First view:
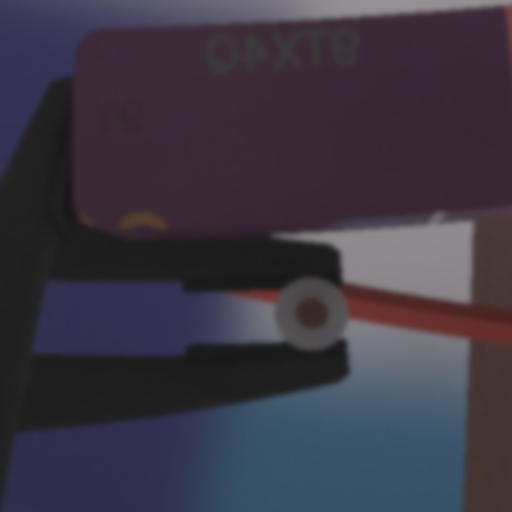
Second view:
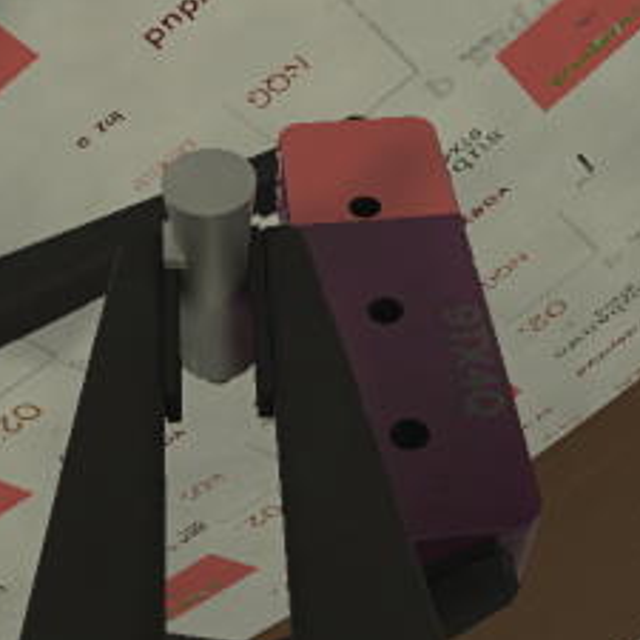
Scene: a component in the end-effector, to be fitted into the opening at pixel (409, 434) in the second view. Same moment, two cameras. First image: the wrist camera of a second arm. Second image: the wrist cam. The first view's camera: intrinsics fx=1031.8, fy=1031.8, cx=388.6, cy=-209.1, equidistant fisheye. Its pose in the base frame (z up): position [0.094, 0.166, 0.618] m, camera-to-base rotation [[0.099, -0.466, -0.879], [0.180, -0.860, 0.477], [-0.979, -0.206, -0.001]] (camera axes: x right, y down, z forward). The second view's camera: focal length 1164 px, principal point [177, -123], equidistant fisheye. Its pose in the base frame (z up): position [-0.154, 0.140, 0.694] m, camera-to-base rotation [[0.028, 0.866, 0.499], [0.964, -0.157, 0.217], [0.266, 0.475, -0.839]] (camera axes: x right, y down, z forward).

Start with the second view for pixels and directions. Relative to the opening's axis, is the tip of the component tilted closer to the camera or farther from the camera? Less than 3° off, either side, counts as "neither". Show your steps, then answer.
If it were straight, the component would be seen about 40° from end-on
It's seen about 36° from end-on
Its rear end leans 40 - 36 = 4° closer to the camera, so its tip points farther from the camera
Answer: Farther
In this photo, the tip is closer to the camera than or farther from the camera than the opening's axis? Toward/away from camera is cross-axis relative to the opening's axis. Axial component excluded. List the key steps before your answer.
Tip at [219, 371], opening at [409, 434]
Gap along the axis ≈ 0.3 mm
Pushed straight in, it lands at [219, 372]
Its miss has a component of 56.6 px farther from the camera
Scale that way ≈ 6.59 px/mm
Offset = 56.6 / 6.59 = 8.6 mm
Answer: Farther
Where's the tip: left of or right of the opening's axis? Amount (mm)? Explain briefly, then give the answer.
Tip at [219, 371], opening at [409, 434]
Gap along the axis ≈ 0.3 mm
Pushed straight in, it lands at [219, 372]
Its miss has a component of 193.3 px left
Scale that way ≈ 8.65 px/mm
Offset = 193.3 / 8.65 = 22.3 mm
Answer: Left, 22.3 mm
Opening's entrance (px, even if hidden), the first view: [214, 155]
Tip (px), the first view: [312, 313]
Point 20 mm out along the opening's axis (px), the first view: [233, 175]
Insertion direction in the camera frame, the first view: [0.02, -0.48, -0.88]
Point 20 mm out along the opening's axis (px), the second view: [425, 317]
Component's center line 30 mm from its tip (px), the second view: [209, 198]
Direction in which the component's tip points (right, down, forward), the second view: [0.06, 0.86, 0.50]
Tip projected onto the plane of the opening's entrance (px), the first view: [312, 313]
